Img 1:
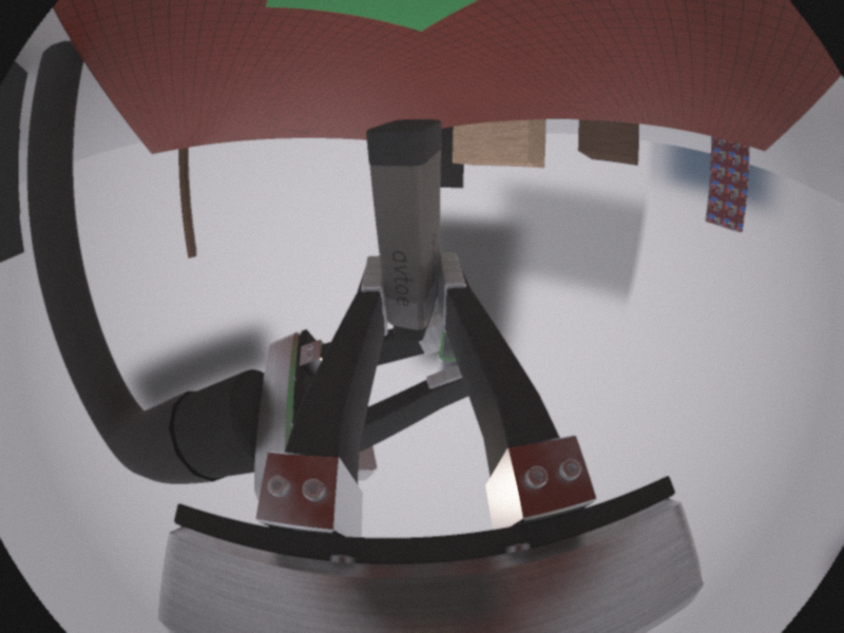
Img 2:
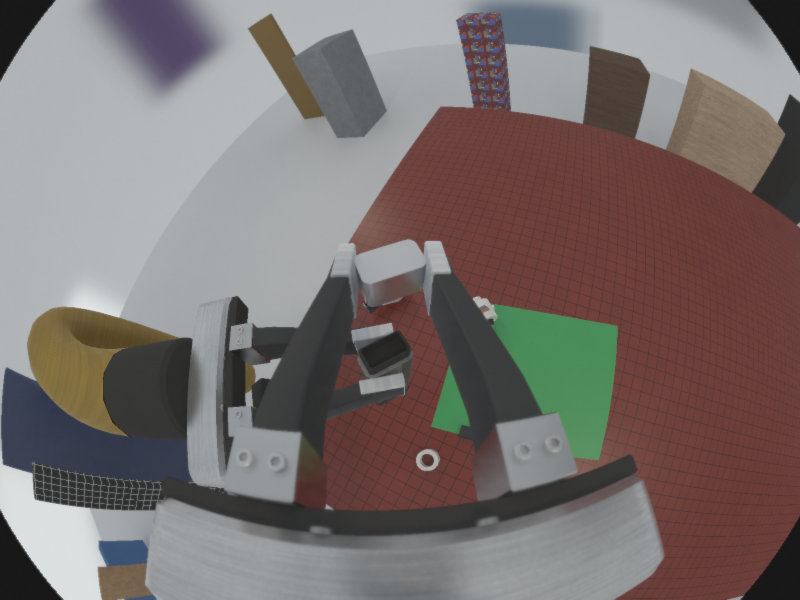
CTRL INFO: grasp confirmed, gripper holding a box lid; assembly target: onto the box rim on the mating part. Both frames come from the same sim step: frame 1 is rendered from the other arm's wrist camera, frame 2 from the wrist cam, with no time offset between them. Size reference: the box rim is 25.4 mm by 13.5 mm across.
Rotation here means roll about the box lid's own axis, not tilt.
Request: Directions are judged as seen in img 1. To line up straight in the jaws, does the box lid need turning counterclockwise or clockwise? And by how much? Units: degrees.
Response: 20° counterclockwise
